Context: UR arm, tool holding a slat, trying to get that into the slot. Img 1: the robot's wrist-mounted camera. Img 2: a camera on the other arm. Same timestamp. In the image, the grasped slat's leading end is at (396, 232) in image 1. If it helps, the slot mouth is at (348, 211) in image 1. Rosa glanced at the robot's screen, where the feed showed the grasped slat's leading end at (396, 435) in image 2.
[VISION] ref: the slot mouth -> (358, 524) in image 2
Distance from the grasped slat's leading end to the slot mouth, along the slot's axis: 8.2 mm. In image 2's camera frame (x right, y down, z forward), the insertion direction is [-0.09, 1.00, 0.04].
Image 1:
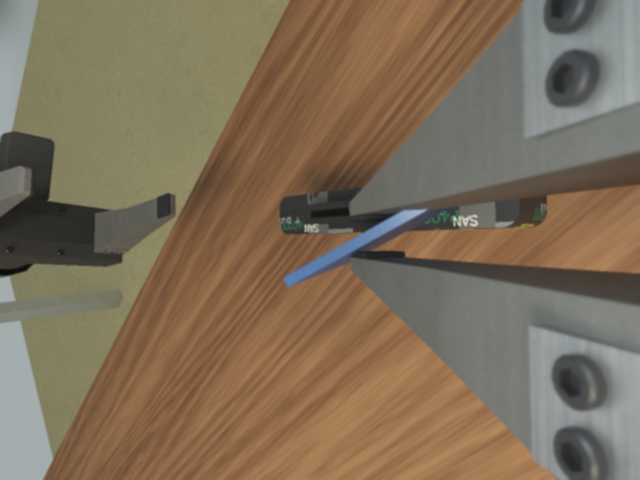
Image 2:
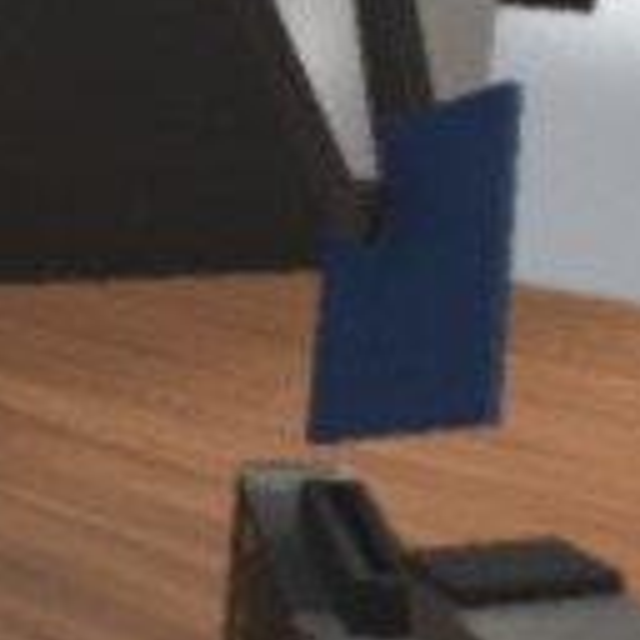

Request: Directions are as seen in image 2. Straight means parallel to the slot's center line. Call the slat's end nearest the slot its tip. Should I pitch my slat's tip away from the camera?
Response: Yes.
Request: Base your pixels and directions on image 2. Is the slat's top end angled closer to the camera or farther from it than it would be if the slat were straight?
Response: It's angled farther from the camera.
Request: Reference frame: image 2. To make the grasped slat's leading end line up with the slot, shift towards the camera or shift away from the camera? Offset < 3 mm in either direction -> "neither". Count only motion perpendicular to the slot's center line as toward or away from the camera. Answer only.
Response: Towards
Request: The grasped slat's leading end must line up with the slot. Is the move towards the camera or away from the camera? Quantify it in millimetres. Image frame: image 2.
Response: Towards, 36.1 mm
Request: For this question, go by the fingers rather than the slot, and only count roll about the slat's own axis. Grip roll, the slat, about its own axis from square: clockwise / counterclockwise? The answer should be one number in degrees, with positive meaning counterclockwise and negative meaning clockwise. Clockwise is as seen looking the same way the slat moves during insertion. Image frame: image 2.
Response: +27
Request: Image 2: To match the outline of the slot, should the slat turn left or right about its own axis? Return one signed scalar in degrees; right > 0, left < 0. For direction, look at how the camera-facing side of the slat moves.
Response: -26
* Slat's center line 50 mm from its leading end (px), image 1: (365, 241)
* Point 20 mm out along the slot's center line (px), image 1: (322, 210)
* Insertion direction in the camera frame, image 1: [0.68, -0.02, 0.73]
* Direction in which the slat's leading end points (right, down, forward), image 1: [0.38, -0.08, 0.92]
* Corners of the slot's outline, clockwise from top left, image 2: (323, 483), (345, 484), (400, 575), (373, 573)
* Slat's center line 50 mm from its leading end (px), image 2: (417, 180)
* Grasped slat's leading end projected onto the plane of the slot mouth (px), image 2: (392, 478)
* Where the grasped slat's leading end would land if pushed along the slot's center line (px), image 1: (406, 232)
